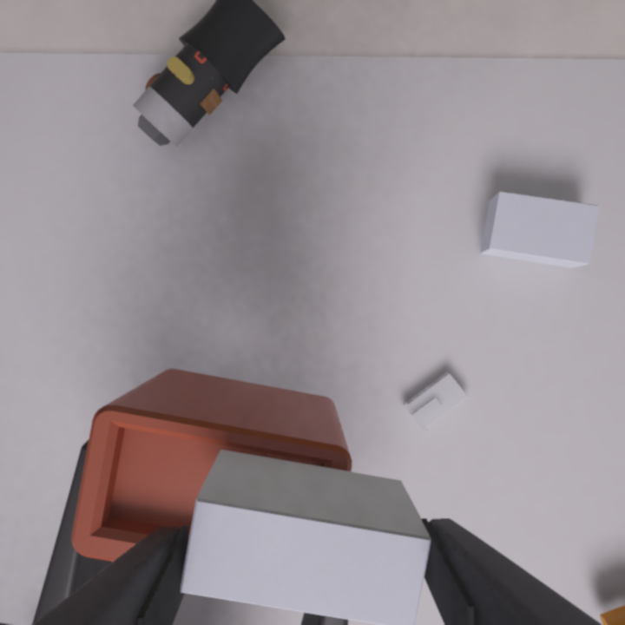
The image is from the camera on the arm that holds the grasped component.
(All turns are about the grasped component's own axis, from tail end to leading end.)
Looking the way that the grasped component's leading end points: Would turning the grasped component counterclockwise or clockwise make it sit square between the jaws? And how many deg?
11.4 deg counterclockwise
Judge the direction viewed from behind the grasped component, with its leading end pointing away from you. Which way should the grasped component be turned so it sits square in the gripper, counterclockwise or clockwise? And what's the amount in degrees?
11.4 deg counterclockwise
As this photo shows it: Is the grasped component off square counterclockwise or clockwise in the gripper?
clockwise
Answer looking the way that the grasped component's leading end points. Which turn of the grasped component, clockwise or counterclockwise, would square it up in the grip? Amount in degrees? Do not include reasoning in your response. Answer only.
11.4 deg counterclockwise
